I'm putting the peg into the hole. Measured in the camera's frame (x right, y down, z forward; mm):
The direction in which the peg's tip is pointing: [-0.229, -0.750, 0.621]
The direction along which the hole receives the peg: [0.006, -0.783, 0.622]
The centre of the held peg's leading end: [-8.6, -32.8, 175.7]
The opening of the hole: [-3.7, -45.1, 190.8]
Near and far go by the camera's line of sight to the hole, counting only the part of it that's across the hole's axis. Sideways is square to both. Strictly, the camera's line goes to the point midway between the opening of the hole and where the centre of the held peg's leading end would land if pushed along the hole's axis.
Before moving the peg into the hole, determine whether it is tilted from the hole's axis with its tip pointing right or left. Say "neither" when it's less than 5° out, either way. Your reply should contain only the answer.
left
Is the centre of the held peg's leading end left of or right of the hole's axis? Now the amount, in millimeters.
left, 5.0 mm
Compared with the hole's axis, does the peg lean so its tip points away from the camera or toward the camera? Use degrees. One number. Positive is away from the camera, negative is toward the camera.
2
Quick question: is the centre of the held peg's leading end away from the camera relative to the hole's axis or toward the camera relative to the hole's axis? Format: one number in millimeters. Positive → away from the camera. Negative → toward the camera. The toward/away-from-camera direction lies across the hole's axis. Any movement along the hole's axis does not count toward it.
-3.9
